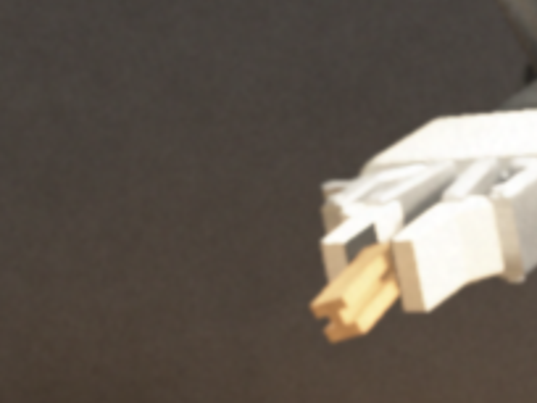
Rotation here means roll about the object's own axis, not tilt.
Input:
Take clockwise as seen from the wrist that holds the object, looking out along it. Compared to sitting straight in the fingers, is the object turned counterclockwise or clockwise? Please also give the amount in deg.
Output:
Clockwise, 16°

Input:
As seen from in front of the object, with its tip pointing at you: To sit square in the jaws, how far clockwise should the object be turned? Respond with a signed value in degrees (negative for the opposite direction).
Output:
16

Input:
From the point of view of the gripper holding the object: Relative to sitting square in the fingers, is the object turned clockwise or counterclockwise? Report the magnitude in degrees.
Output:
Clockwise, 16°

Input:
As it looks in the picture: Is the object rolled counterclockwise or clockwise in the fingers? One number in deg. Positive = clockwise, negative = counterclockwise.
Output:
-16
